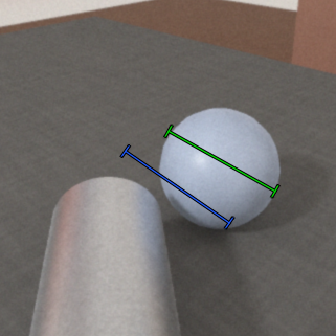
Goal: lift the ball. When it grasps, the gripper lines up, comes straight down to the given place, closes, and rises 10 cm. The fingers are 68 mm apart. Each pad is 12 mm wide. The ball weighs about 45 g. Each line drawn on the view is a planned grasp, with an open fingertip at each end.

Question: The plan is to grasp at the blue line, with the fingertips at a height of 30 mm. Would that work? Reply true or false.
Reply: false
